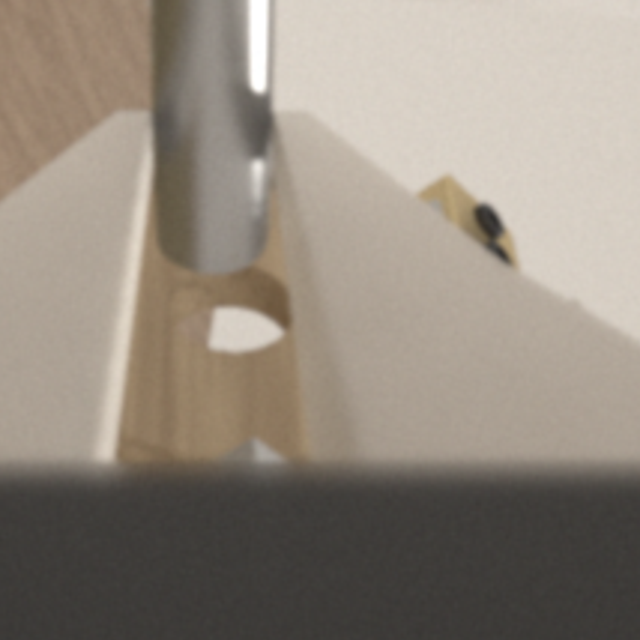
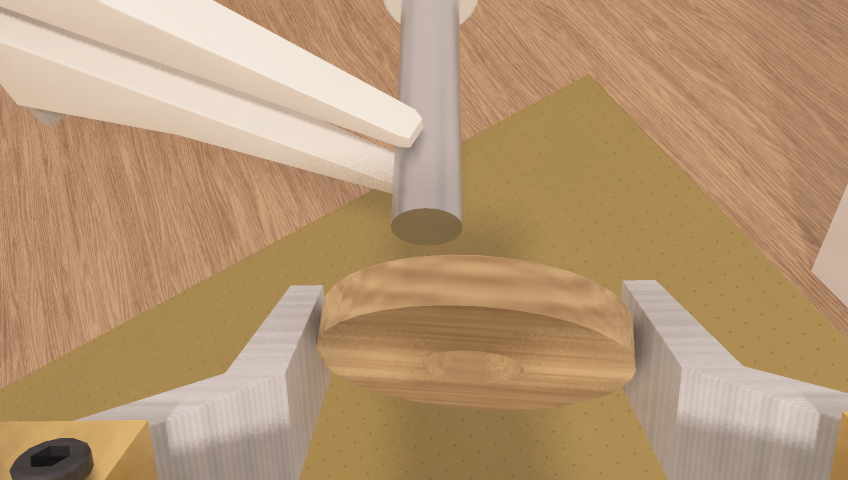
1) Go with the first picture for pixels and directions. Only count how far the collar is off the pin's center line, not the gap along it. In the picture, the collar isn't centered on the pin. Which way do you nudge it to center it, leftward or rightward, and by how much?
Leftward, 2.1 mm

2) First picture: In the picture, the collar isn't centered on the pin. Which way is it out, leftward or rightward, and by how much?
Rightward, 2.1 mm

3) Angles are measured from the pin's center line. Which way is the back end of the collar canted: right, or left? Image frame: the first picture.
It's canted left.

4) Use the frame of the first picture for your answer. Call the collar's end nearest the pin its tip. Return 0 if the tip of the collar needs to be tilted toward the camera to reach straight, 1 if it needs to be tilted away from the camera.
0

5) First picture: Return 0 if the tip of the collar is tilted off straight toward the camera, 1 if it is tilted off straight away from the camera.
1

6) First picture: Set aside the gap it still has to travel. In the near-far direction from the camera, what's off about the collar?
It's too far from the camera.
